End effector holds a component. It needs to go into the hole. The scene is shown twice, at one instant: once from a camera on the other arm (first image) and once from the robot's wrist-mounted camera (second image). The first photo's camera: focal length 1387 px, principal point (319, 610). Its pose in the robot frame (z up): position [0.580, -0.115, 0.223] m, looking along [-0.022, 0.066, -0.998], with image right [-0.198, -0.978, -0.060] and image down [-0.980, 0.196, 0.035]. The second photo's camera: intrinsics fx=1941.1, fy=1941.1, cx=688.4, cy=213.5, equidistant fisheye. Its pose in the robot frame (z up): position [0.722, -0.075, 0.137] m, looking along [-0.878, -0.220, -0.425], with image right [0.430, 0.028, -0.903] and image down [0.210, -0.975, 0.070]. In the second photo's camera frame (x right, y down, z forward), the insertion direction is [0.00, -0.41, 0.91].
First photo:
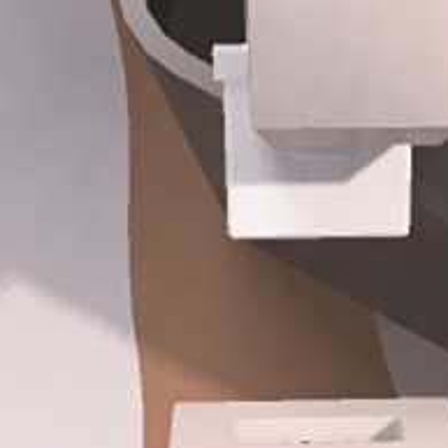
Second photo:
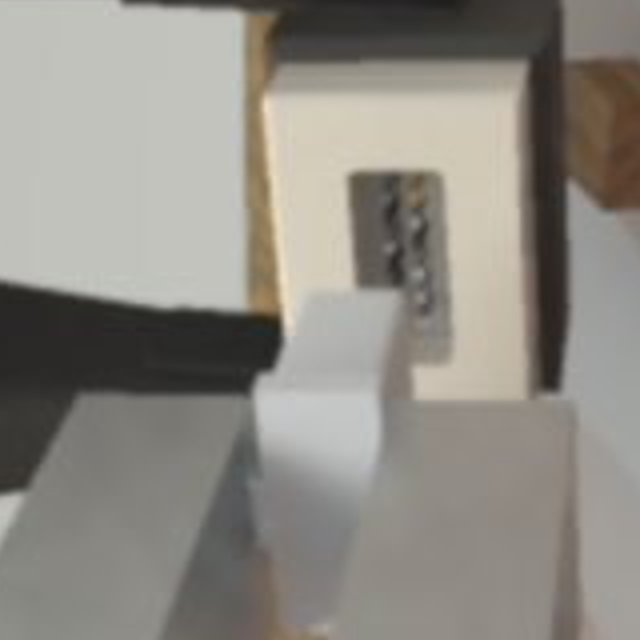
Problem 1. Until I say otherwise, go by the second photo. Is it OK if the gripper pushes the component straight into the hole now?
Yes. It's lined up and straight, so slide it straight in.
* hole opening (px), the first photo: (317, 430)
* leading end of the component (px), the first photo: (317, 230)
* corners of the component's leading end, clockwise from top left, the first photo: (228, 223), (401, 221), (409, 236), (228, 239)
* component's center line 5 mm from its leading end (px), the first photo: (317, 168)
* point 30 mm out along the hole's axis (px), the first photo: (316, 76)
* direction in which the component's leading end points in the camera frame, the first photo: [0.00, 0.89, 0.45]
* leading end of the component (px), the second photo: (364, 393)
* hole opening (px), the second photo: (401, 270)
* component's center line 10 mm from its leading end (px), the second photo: (340, 477)
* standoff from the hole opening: 17.8 mm
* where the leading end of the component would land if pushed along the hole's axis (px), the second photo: (401, 270)
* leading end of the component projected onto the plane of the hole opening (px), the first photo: (317, 430)
